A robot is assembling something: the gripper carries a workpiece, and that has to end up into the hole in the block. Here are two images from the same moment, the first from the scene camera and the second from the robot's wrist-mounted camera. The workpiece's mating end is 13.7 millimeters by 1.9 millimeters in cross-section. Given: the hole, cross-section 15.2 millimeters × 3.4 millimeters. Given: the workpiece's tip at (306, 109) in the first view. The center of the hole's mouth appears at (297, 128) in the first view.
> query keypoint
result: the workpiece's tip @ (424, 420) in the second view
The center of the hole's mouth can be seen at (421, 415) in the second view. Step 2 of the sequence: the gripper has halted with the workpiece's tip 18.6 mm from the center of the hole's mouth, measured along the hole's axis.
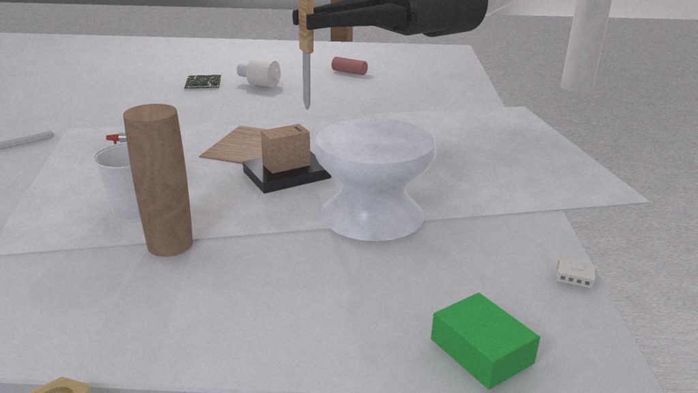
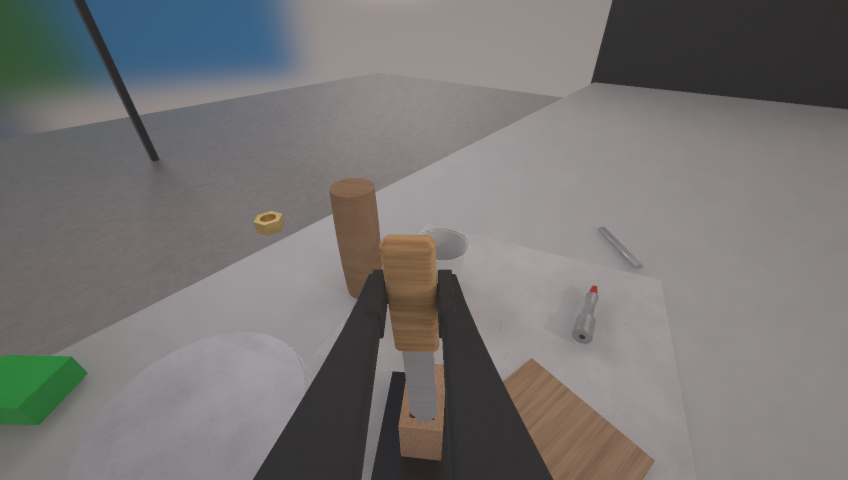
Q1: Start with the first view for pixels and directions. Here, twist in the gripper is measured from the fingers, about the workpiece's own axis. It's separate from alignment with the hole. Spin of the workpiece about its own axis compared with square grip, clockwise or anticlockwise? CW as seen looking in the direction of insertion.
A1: clockwise

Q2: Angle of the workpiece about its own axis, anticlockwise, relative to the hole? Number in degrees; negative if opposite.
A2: 0

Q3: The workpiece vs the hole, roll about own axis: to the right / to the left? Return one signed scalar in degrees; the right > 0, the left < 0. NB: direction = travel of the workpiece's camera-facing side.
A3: 0

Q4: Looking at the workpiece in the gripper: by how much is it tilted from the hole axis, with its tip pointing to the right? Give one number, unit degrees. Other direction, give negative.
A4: -1

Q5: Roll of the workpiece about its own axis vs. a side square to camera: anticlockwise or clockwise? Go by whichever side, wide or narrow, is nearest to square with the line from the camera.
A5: anticlockwise

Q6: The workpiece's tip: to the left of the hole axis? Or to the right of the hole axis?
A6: right

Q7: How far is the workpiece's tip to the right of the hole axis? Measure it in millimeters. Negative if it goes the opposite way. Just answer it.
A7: 10

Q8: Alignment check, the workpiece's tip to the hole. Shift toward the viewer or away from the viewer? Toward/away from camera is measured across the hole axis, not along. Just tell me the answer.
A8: toward

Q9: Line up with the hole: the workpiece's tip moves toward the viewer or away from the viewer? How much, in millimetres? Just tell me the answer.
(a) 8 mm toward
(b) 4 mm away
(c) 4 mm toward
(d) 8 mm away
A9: a

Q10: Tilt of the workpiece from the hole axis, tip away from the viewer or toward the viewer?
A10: away

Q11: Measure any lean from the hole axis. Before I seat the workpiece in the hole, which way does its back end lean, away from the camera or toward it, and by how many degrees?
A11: Toward the camera, by 3 degrees.

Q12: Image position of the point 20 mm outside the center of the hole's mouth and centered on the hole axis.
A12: (297, 110)

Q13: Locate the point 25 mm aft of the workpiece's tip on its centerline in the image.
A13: (306, 85)

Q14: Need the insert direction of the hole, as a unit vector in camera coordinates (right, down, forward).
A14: [-0.02, 0.88, 0.47]

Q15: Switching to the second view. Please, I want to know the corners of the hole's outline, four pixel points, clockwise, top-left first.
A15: (409, 411), (434, 414), (434, 420), (408, 417)

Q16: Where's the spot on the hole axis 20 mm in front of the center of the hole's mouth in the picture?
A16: (421, 397)

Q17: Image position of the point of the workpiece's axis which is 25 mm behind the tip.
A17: (422, 393)

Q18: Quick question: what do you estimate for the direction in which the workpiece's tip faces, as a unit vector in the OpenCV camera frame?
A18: [0.05, 0.83, 0.55]

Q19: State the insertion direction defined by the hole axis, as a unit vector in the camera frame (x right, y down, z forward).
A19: [0.00, 0.82, 0.57]

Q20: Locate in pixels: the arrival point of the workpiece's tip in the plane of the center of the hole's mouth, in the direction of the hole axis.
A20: (424, 437)

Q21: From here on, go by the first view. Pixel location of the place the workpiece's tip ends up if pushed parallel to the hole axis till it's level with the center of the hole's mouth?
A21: (307, 126)
